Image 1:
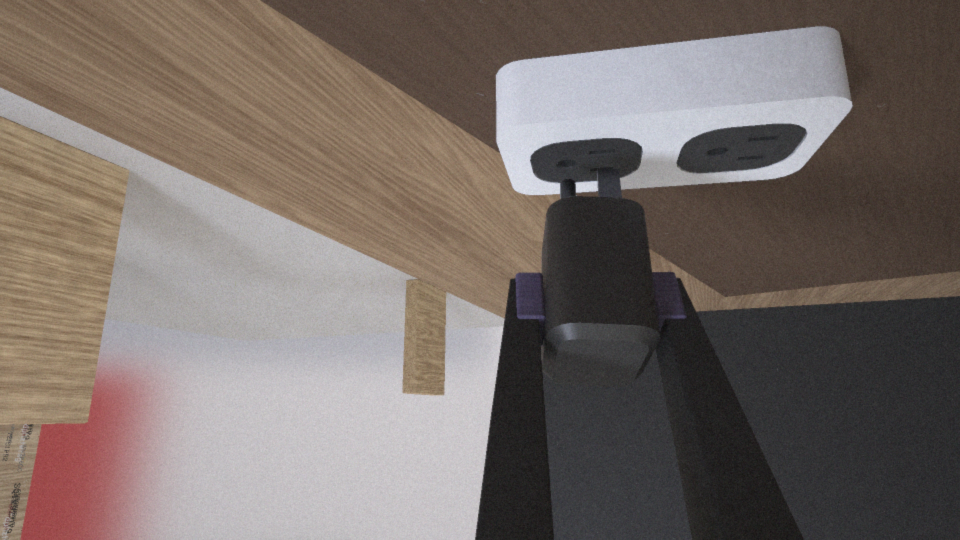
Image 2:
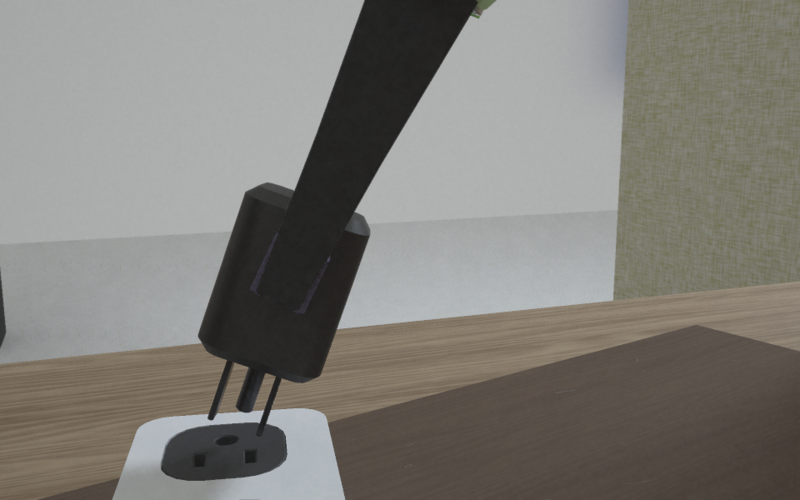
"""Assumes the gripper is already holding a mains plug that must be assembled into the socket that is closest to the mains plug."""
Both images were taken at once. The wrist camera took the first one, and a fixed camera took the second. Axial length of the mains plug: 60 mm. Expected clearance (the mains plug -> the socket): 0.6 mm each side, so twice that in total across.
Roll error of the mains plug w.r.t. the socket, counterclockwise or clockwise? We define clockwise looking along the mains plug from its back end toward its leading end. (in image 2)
clockwise

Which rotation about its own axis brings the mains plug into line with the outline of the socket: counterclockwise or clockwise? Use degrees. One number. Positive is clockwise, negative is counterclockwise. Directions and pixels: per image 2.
-9

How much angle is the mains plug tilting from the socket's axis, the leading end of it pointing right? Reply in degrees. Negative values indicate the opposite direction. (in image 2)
-20

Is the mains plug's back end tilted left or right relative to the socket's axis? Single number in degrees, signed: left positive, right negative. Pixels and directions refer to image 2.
-20
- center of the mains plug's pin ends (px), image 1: (587, 183)
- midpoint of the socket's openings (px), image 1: (585, 162)
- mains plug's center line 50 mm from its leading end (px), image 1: (595, 329)
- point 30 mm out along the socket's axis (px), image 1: (589, 254)
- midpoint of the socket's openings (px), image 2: (225, 449)
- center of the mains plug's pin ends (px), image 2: (239, 417)
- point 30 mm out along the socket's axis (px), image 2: (220, 339)
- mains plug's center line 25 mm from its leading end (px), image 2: (270, 328)
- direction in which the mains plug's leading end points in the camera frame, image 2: [-0.34, 0.93, 0.12]
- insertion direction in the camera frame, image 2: [0.00, 0.98, 0.18]
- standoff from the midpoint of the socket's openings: 9 mm
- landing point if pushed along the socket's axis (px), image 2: (240, 448)
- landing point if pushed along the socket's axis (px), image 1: (586, 157)

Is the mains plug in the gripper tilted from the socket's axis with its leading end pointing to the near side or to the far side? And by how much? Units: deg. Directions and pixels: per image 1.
far side, 20°

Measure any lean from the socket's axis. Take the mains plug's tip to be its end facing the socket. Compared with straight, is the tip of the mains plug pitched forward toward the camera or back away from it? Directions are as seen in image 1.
The tip is pitched back away from the camera.
